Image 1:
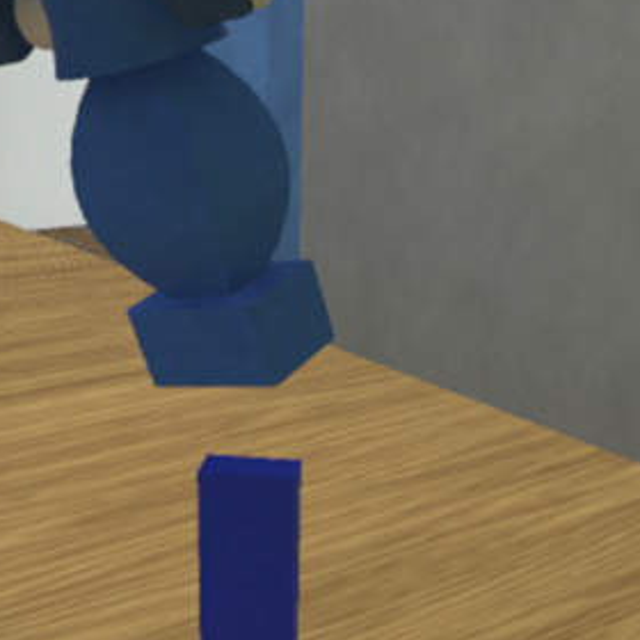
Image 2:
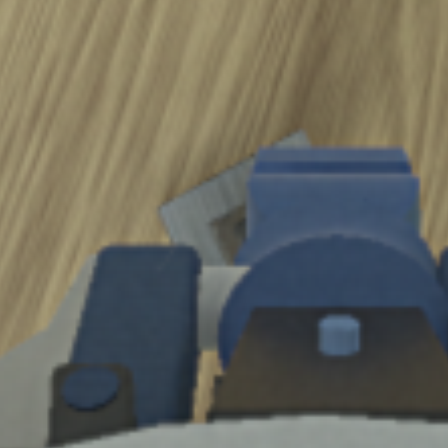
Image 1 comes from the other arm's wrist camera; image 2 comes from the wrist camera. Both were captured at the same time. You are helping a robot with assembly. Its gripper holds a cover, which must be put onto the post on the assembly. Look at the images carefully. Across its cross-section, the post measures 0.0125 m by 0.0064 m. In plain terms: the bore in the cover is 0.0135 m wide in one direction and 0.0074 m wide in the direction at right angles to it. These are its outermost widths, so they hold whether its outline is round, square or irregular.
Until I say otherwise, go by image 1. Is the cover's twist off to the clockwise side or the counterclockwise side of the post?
clockwise
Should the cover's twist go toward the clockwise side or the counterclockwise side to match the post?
counterclockwise
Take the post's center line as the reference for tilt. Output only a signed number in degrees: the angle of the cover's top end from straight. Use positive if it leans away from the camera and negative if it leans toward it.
-3
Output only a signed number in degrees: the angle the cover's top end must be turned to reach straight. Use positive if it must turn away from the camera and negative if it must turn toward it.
3
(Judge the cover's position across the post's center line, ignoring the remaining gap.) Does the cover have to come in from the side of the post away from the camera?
Yes
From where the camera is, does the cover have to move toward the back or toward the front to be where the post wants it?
front
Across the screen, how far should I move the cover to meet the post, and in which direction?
0.7 mm to the right
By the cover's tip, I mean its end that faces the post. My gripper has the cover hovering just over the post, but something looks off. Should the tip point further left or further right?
Further left.
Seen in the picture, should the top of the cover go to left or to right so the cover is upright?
right
